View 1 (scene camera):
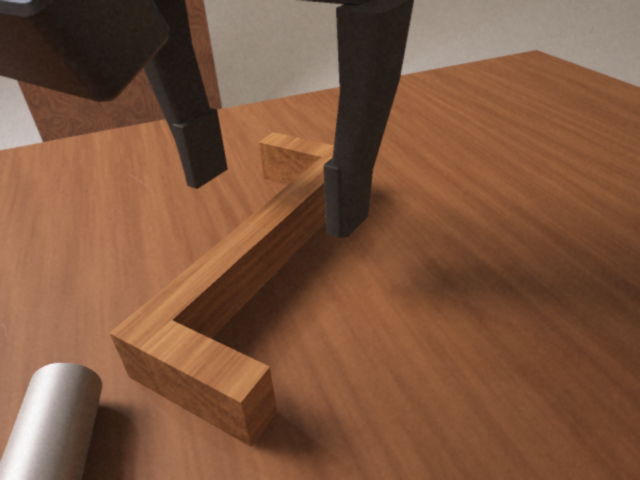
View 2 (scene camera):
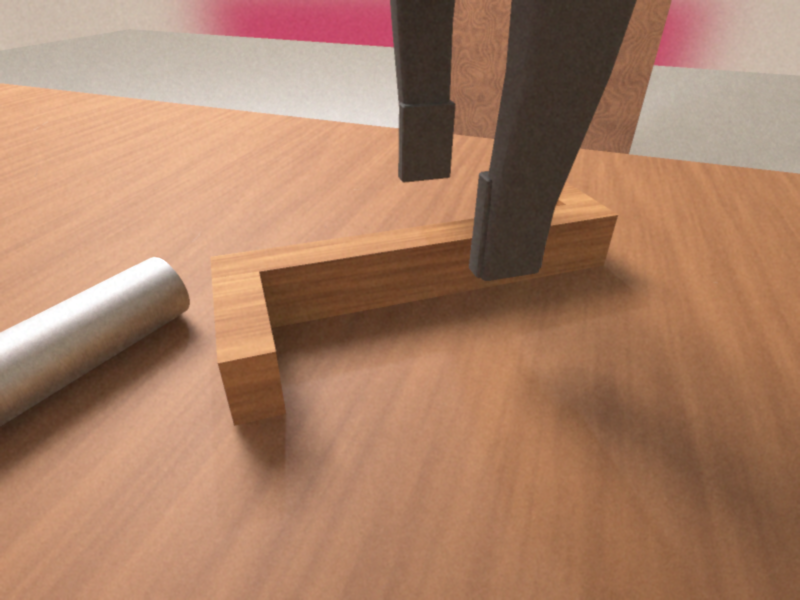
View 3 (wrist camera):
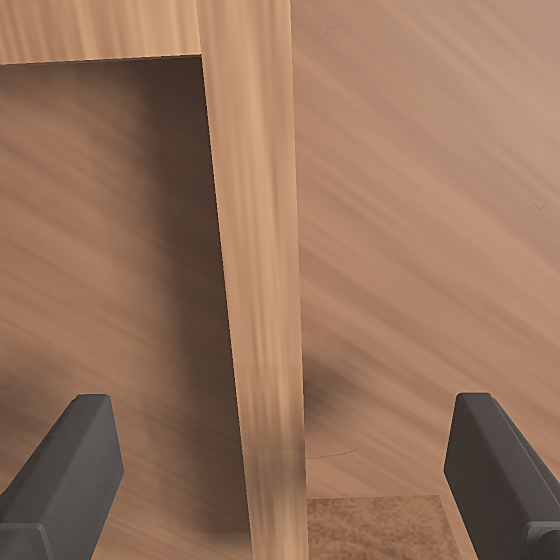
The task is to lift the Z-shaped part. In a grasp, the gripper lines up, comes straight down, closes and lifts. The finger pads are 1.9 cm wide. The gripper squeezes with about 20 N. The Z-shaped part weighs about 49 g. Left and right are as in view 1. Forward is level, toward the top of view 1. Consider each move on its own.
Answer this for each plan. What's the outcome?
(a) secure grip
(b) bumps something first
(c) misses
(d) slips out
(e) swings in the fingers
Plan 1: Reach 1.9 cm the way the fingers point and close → a
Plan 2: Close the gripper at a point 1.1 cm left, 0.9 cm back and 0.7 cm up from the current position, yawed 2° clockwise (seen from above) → c
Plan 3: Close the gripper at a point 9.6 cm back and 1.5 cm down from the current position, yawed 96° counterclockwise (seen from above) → a
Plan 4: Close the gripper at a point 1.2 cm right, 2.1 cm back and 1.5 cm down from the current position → a
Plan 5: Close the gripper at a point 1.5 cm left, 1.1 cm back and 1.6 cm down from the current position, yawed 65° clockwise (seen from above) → b
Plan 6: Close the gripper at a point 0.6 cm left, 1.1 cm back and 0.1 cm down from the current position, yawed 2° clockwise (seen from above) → c
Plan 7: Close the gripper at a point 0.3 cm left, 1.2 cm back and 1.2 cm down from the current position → a
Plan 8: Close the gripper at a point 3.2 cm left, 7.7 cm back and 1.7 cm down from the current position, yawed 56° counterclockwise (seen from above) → b
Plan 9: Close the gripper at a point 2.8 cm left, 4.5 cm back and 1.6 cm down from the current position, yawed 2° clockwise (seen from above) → a
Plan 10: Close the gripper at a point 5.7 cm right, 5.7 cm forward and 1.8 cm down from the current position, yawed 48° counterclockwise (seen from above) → b
